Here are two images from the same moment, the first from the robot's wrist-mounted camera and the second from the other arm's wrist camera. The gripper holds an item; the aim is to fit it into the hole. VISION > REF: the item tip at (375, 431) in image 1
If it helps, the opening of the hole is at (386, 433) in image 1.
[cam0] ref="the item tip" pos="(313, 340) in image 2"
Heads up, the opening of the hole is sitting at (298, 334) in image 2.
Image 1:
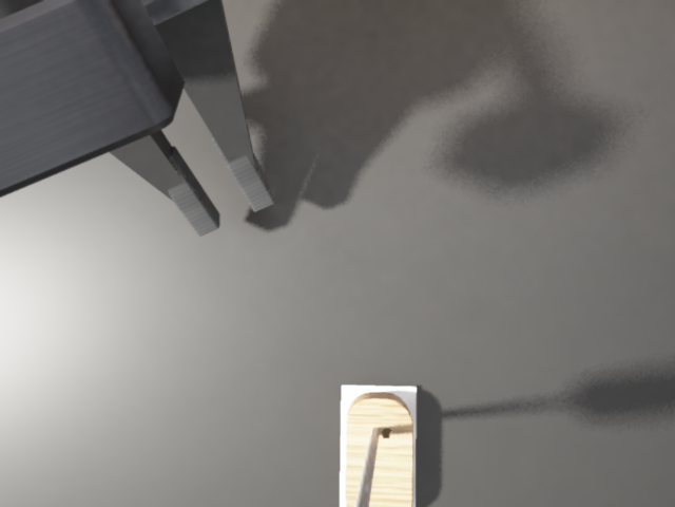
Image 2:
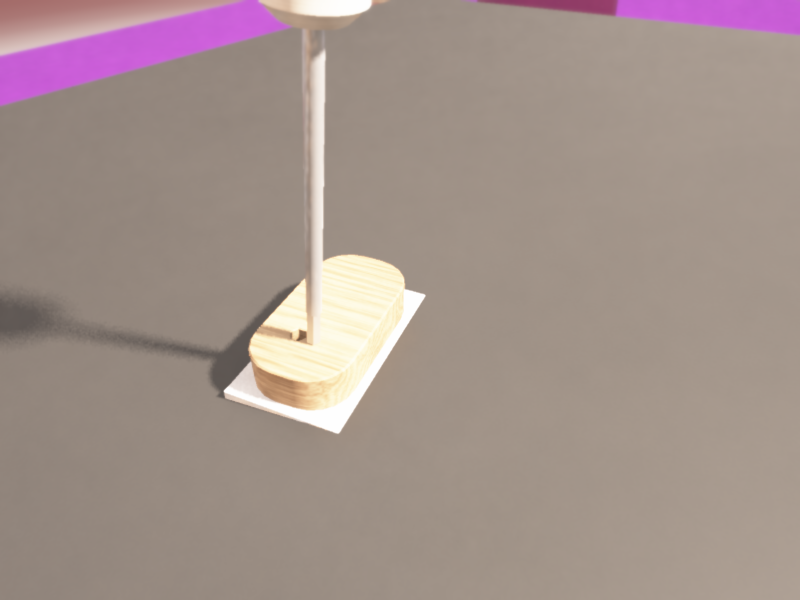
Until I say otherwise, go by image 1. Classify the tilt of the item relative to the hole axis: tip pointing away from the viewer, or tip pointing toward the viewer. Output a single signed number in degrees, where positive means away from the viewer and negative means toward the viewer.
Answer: 1
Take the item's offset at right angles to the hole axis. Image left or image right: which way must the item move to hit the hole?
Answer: Image right
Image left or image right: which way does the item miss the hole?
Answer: Image left
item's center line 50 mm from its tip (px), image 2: (313, 160)
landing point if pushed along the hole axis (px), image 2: (313, 341)
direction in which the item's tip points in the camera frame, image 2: [-0.10, 0.75, 0.66]
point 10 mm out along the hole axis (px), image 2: (294, 304)
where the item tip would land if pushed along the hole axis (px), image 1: (375, 431)
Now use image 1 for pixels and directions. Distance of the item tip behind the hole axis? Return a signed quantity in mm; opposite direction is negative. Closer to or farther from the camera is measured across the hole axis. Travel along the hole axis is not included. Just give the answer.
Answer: -1
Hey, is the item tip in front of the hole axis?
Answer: yes
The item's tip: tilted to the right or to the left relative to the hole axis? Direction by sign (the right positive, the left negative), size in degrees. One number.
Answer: 5
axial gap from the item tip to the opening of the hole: 0 mm
